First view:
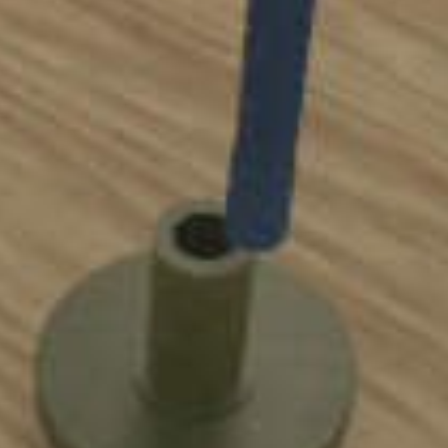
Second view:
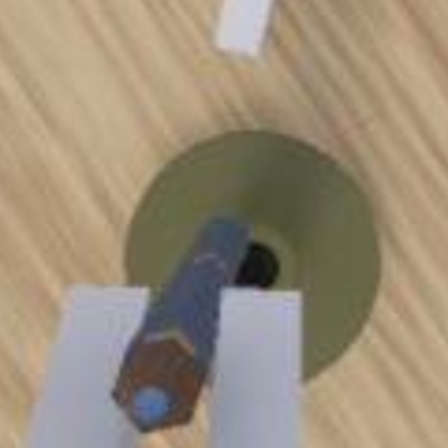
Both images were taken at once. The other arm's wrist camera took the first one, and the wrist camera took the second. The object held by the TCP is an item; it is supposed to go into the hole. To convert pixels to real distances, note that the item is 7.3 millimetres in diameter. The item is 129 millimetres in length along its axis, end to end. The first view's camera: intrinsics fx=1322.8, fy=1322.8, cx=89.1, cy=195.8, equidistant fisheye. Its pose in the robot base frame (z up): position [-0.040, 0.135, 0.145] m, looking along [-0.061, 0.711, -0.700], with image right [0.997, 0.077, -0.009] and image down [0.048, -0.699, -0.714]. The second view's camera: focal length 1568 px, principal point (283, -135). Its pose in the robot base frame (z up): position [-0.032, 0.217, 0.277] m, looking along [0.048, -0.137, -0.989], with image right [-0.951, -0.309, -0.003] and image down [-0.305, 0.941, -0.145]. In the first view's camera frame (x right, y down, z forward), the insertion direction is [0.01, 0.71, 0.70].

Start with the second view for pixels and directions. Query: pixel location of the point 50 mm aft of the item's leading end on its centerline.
(207, 277)
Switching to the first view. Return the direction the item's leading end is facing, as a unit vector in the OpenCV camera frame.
[0.01, 0.71, 0.70]
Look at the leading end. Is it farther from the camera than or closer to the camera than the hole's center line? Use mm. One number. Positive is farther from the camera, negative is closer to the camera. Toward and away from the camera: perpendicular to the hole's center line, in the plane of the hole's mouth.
-3
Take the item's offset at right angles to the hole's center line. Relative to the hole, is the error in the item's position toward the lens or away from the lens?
Toward the lens
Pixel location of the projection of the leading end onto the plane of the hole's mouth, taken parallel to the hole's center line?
(252, 257)
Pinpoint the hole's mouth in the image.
(205, 235)
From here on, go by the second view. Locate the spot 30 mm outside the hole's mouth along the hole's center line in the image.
(248, 292)
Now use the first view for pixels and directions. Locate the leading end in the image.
(255, 235)
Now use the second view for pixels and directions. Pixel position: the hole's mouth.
(253, 267)
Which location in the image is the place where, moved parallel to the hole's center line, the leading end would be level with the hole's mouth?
(225, 236)
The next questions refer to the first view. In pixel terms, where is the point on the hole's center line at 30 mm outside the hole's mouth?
(219, 33)
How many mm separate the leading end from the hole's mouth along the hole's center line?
4 mm
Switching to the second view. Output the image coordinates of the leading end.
(224, 238)
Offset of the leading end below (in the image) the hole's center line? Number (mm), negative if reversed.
-5
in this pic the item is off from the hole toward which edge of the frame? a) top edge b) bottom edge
a
